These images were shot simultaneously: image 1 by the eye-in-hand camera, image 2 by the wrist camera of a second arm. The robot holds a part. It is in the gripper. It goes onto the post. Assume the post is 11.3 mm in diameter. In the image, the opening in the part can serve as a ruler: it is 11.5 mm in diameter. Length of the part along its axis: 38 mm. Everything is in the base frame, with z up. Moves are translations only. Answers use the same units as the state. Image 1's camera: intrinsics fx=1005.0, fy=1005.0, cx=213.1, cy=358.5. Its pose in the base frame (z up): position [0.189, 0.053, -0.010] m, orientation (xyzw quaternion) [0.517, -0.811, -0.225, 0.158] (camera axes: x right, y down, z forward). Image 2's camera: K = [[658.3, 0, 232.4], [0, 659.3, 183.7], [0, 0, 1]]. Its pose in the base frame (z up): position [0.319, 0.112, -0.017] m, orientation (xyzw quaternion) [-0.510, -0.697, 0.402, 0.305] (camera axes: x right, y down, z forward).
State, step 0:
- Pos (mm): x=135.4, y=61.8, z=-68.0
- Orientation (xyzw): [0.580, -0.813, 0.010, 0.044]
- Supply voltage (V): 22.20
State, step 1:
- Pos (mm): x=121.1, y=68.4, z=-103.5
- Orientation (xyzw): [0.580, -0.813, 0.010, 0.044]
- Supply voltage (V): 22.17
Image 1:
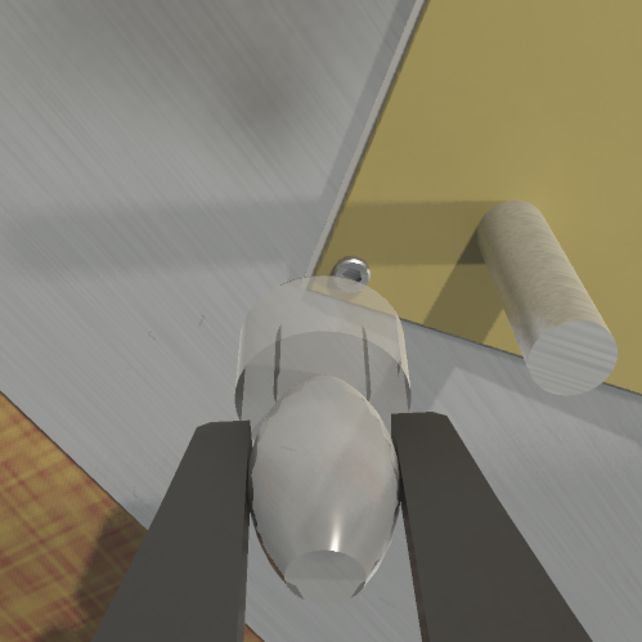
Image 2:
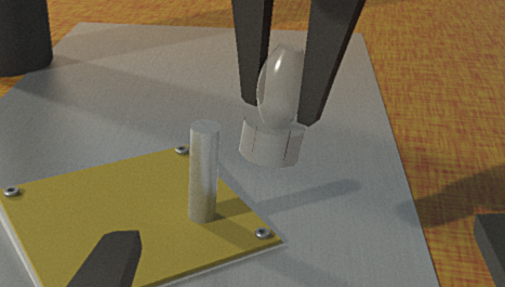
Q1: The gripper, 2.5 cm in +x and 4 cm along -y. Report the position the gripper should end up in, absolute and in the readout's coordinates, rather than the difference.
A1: x=146.1, y=28.4, z=-103.5
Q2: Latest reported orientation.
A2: [0.580, -0.813, 0.010, 0.044]
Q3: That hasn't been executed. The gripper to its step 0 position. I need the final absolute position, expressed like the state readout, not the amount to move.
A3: x=135.4, y=61.8, z=-68.0
